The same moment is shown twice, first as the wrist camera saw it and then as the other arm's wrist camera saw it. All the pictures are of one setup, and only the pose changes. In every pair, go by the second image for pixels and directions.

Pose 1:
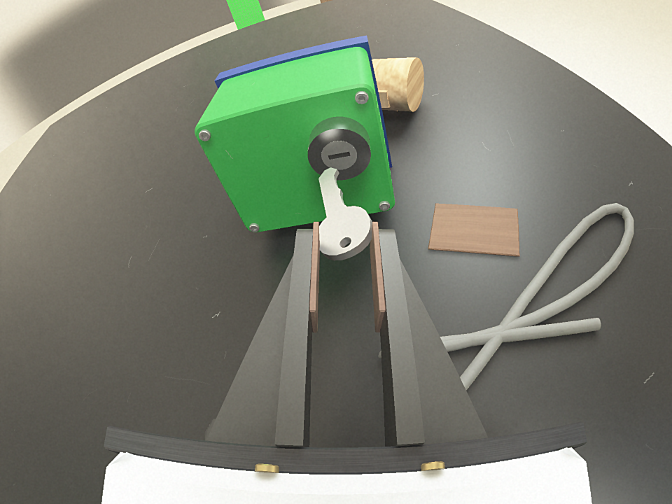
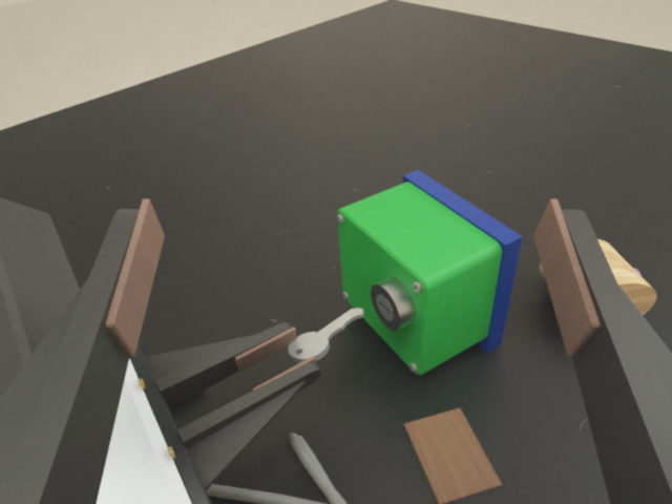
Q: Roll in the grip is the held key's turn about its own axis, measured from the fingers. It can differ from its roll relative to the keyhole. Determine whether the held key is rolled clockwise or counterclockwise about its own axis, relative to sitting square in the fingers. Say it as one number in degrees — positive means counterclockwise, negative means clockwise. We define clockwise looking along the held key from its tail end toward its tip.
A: 26.4
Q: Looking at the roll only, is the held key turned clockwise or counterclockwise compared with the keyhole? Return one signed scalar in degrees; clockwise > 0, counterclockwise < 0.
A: -12.9
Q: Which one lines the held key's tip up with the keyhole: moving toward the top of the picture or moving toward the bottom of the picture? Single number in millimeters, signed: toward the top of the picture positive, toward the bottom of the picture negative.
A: -4.0
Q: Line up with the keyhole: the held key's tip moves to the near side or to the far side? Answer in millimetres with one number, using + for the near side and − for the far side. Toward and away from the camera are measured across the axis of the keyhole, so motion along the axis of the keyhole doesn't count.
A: 1.0
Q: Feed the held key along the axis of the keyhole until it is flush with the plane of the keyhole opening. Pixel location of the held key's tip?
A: [380, 301]
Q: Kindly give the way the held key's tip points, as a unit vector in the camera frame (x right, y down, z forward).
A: [0.75, -0.45, 0.48]

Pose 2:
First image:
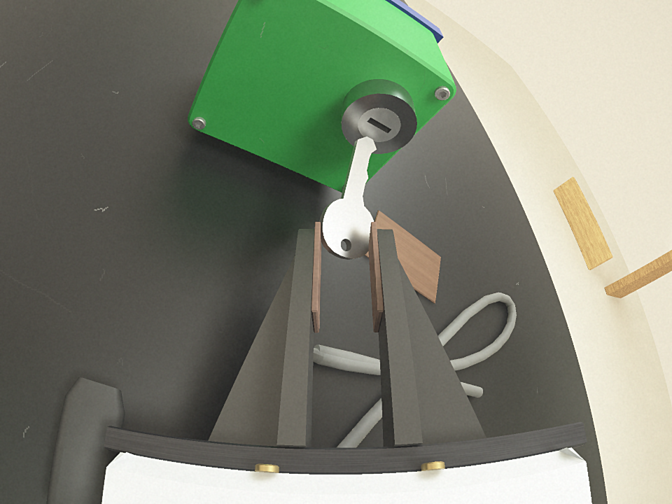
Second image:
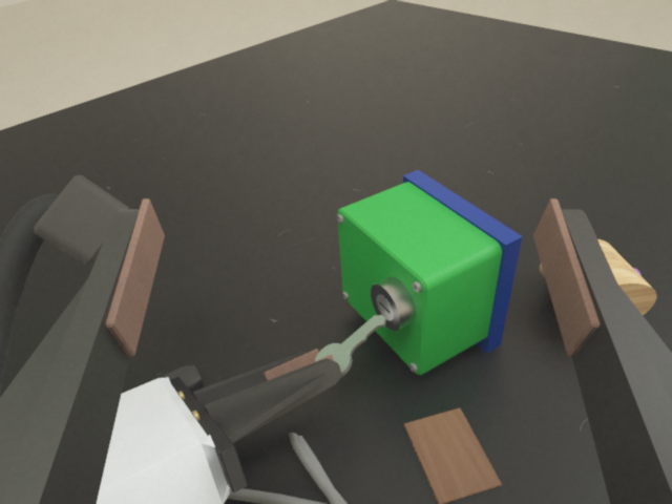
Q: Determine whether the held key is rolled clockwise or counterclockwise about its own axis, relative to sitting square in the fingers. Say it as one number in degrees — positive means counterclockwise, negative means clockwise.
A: -29.4
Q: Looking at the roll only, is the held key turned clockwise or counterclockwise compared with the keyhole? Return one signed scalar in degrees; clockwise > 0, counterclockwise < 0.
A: 0.1
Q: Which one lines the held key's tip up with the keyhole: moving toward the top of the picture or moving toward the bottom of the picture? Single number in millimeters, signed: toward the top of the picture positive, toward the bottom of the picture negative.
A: 4.4
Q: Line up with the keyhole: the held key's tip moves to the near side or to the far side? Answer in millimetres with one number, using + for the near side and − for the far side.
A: 5.2
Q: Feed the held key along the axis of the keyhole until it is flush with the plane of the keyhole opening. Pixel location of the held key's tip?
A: [385, 317]
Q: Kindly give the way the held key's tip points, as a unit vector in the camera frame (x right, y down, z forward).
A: [0.76, -0.64, 0.12]

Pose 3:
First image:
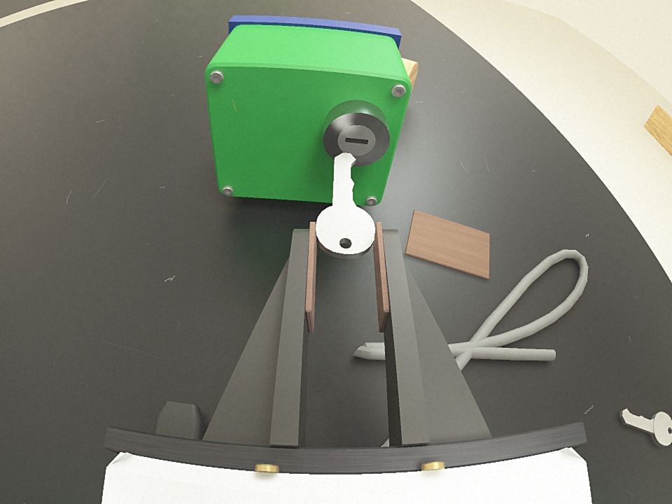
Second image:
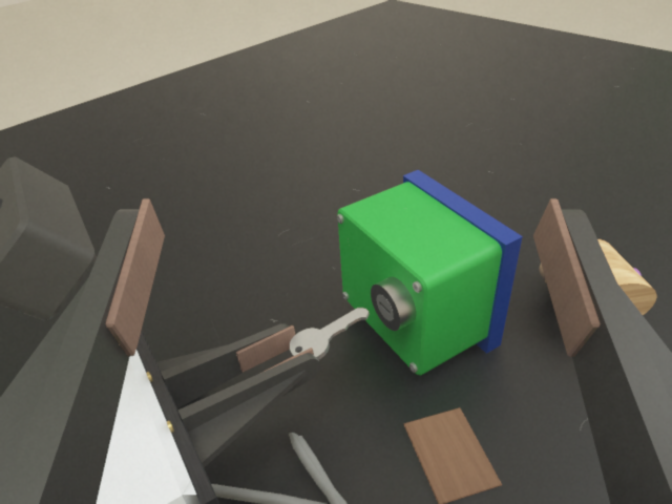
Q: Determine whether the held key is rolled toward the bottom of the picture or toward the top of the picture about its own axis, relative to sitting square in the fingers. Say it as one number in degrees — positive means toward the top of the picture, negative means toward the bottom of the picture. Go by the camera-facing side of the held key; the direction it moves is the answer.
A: -5.5
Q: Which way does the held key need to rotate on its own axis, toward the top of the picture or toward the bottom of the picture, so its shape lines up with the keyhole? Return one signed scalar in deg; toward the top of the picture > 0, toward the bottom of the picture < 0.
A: -0.9
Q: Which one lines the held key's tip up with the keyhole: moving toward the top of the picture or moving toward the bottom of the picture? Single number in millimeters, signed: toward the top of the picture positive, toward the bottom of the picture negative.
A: -2.3
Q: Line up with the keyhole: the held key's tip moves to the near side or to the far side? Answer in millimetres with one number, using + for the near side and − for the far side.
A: 3.6
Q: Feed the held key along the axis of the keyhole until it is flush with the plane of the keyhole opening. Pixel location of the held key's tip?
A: [380, 304]
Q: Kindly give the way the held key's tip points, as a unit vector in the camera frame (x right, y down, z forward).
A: [0.84, -0.45, 0.29]

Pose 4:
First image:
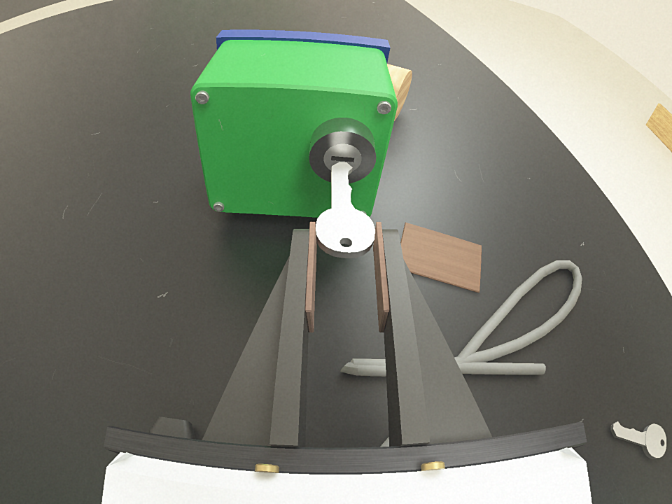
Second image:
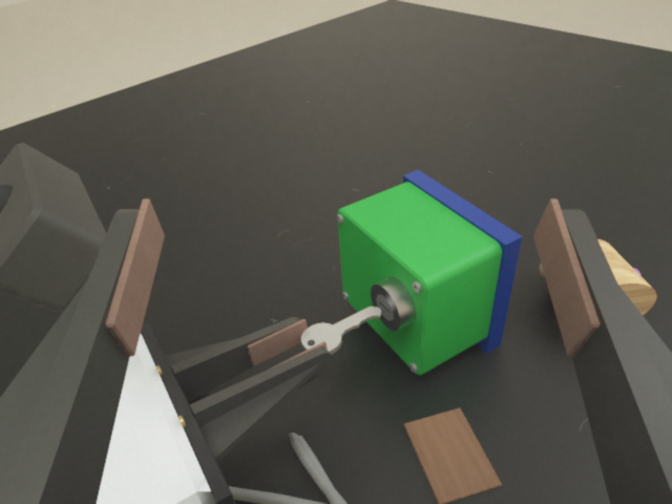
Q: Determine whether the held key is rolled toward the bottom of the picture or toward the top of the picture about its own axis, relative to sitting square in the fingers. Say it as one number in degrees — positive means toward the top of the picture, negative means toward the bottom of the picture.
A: -5.8
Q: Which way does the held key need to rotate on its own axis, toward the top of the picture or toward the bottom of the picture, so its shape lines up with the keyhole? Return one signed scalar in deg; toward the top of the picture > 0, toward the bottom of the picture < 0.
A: 0.0
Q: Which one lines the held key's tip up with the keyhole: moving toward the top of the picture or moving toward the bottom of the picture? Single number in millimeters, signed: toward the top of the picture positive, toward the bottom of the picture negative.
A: 0.1
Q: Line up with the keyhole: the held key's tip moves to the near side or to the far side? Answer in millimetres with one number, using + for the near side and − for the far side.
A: 0.0
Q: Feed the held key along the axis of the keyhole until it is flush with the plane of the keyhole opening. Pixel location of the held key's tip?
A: [384, 307]
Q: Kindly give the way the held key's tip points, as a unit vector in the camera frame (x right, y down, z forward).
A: [0.85, -0.37, 0.38]
